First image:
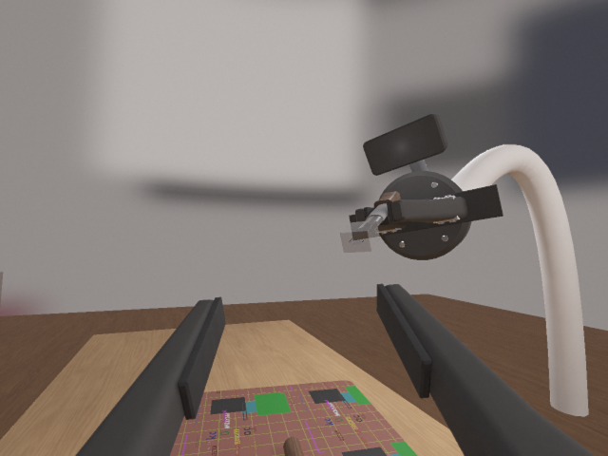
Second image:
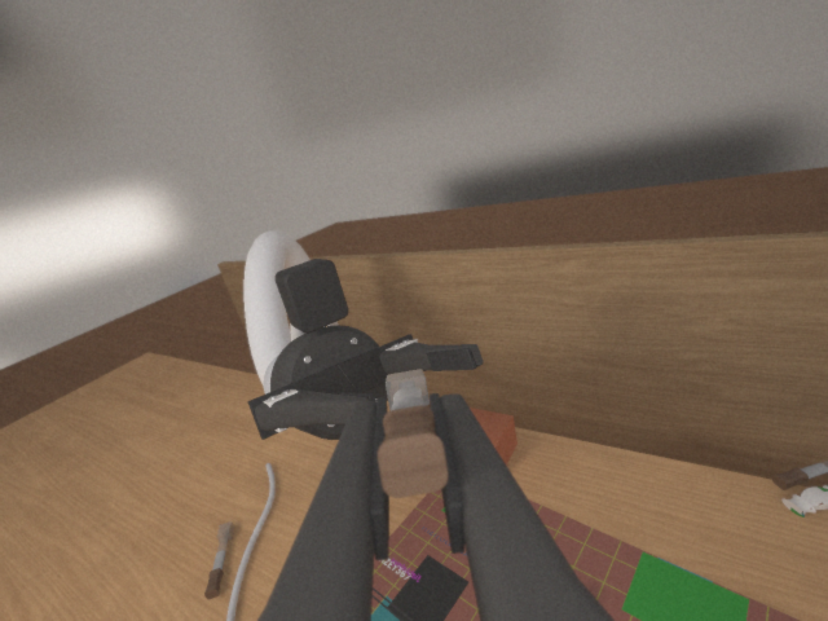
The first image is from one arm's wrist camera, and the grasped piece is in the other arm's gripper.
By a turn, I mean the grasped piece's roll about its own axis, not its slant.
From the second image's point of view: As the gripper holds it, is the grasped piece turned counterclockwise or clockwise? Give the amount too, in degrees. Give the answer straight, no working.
5° counterclockwise
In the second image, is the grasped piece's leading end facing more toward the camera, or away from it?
Away
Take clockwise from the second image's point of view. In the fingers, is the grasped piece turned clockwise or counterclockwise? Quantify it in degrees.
5° counterclockwise
